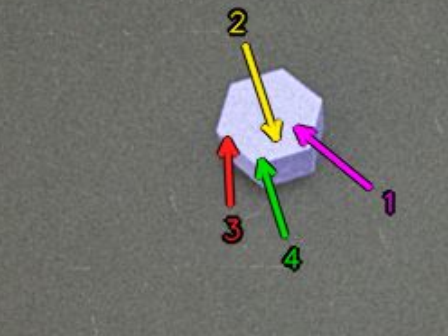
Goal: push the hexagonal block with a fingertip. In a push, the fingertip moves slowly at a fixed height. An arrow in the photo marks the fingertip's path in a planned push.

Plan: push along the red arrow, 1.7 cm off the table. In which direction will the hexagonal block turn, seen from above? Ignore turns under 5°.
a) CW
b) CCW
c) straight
a
